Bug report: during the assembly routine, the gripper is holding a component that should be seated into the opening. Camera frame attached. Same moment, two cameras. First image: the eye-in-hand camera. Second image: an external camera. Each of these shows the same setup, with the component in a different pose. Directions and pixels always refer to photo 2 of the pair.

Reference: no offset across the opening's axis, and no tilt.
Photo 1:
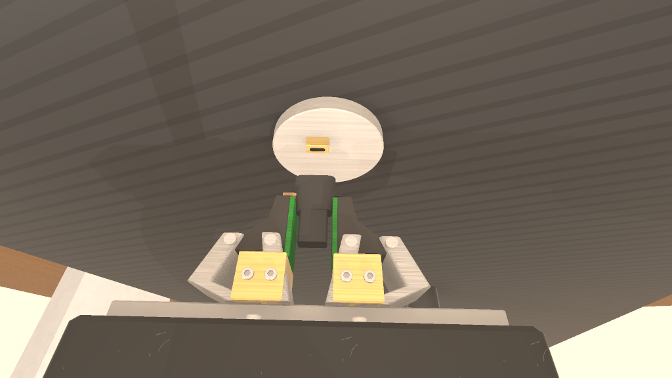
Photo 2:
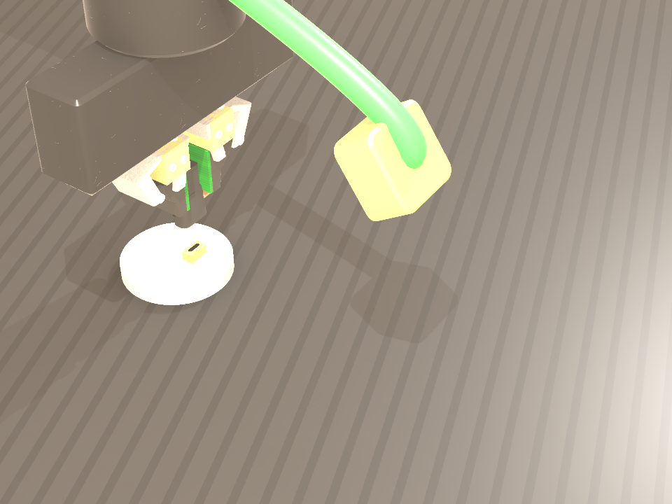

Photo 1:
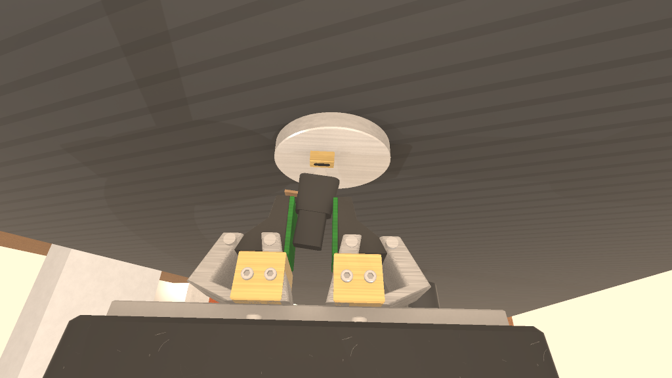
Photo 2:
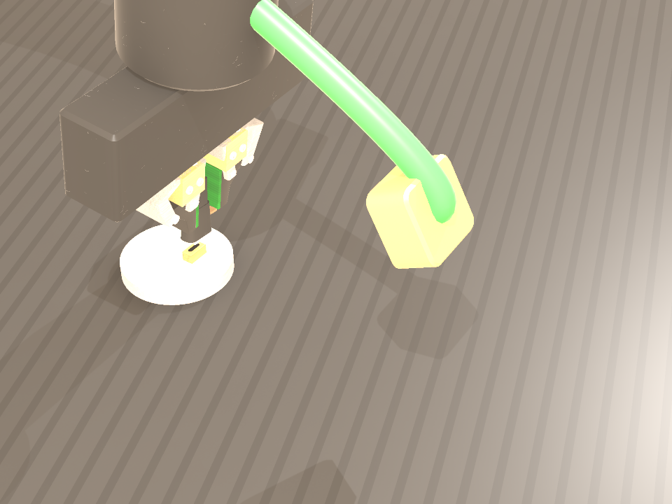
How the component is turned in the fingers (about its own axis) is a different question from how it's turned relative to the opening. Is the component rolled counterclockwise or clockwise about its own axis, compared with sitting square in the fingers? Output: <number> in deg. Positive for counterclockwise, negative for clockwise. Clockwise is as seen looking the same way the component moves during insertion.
0

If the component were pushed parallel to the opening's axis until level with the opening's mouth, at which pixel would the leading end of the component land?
(196, 248)

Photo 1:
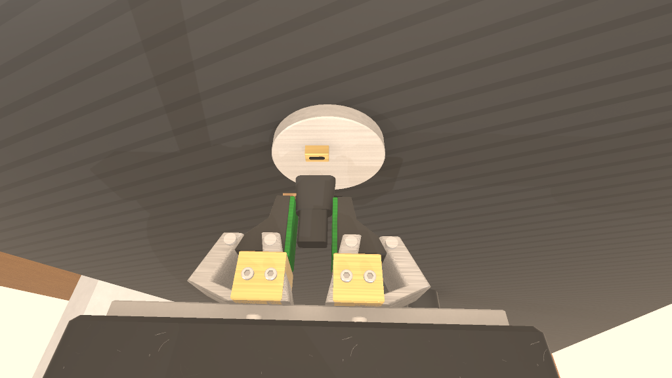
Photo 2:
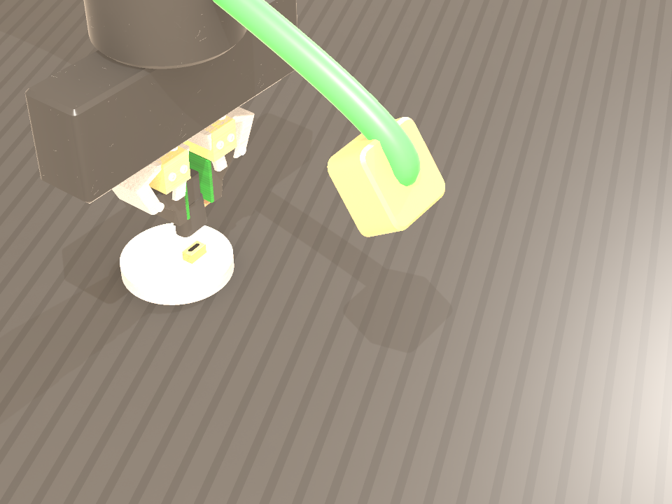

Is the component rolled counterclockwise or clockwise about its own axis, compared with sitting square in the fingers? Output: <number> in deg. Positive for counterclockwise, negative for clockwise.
2

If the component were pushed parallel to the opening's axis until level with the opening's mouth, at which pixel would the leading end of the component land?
(193, 247)

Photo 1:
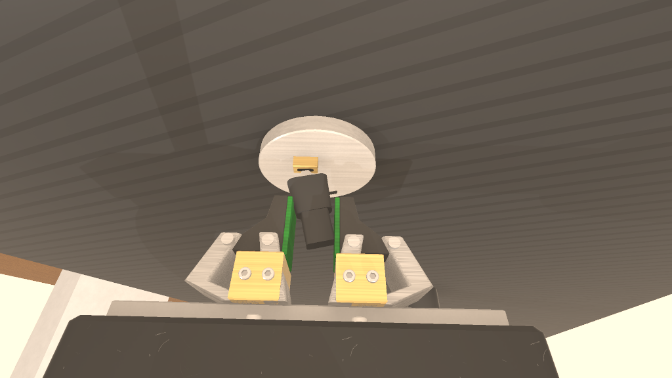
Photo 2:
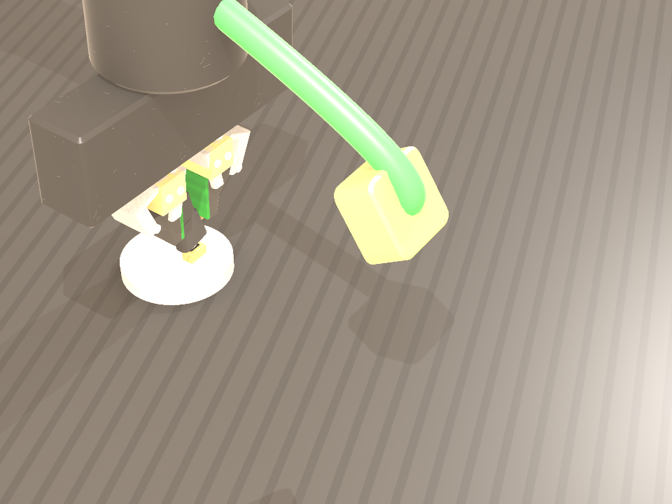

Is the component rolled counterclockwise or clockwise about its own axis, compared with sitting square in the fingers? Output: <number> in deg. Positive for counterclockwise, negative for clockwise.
-2

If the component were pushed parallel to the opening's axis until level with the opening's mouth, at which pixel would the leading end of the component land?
(194, 247)
